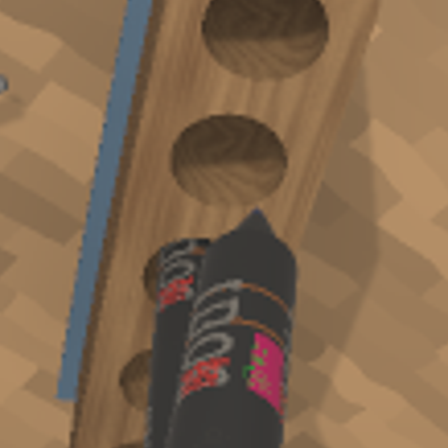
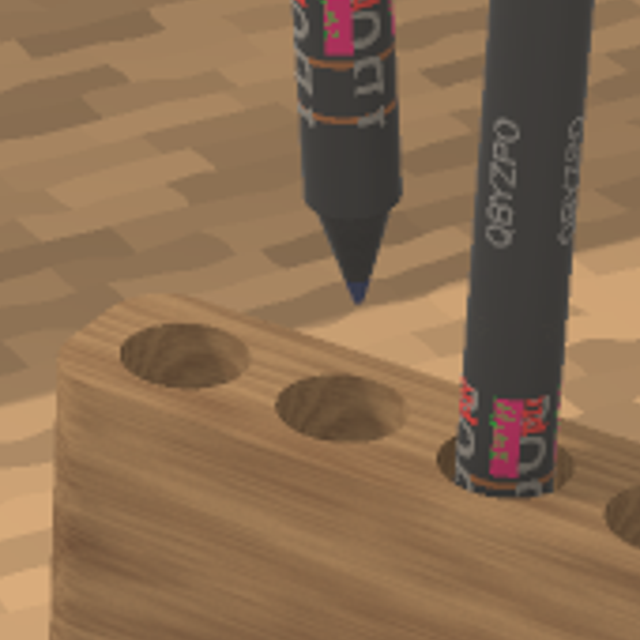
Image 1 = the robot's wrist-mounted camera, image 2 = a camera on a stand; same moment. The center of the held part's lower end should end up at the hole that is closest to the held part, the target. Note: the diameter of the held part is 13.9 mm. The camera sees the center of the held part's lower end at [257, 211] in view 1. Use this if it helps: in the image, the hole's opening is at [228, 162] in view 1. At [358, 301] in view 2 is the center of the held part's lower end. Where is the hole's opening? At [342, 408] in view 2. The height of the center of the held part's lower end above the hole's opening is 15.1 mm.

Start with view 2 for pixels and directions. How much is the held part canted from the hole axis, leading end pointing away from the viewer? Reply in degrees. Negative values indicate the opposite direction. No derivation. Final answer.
+3

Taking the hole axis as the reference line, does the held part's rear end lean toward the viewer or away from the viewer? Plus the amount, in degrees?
Toward, 3 degrees

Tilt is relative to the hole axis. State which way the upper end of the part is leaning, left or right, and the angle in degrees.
Left, 6 degrees

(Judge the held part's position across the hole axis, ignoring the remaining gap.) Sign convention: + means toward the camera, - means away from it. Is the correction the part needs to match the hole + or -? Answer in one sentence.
The correction is +.
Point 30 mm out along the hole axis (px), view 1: [227, 264]
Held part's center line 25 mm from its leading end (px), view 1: [246, 294]
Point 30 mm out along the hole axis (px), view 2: [353, 223]
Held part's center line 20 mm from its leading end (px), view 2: [352, 180]
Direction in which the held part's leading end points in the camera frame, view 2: [0.08, 0.87, 0.49]
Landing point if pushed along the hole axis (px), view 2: [353, 393]
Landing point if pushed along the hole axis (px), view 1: [256, 163]

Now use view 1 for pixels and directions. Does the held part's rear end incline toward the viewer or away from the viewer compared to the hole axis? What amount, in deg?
Toward, 5 degrees
